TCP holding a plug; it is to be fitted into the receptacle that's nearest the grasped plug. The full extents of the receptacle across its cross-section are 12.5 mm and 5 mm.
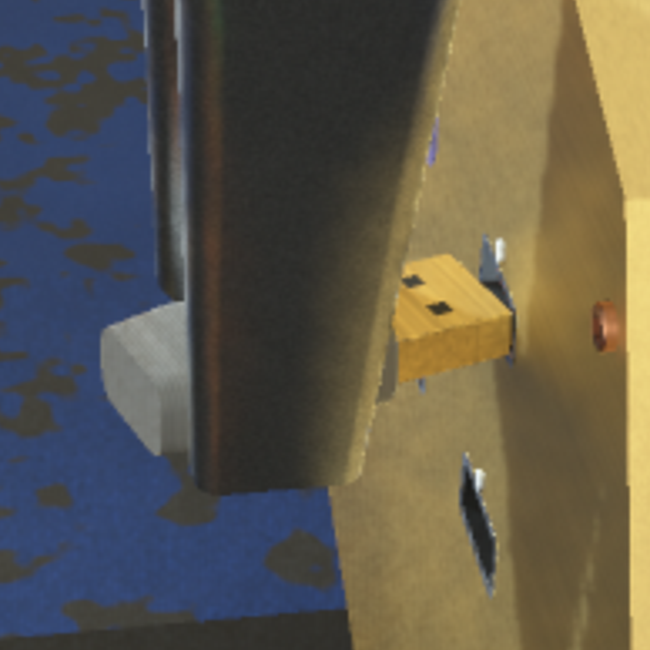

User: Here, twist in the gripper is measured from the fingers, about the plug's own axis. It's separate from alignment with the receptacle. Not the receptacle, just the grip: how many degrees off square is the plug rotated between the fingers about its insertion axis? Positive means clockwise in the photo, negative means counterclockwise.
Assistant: -13°
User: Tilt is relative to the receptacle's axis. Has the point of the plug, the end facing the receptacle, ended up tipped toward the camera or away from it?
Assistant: Away from it
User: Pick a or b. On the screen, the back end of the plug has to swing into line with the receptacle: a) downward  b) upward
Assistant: b
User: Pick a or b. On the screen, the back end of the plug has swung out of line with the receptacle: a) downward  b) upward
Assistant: a
